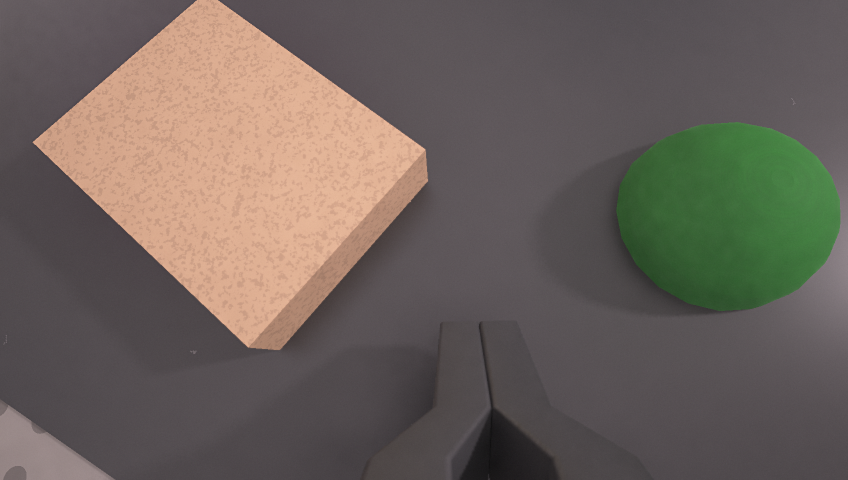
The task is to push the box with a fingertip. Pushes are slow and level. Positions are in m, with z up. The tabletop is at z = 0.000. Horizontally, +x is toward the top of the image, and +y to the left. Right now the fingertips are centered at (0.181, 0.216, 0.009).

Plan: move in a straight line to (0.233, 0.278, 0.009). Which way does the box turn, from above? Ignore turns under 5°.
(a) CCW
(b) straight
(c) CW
b

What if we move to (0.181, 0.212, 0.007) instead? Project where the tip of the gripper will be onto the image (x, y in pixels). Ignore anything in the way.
(491, 356)
